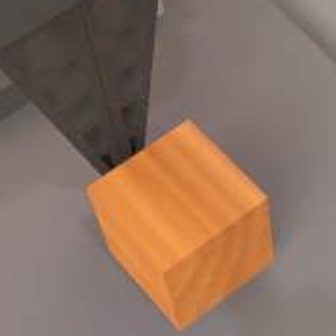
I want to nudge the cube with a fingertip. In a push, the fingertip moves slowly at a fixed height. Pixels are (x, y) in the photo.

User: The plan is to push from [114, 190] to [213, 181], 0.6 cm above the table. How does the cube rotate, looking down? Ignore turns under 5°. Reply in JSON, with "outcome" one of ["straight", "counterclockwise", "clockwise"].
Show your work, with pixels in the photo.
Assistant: In the photo, it goes mostly right.
The center of mass is at [184, 226]. Projected to the push's height, it's at [189, 246].
The push's line passes above the center of mass.
Pushing right, above the center of mass, turns it clockwise.
Answer: {"outcome": "clockwise"}
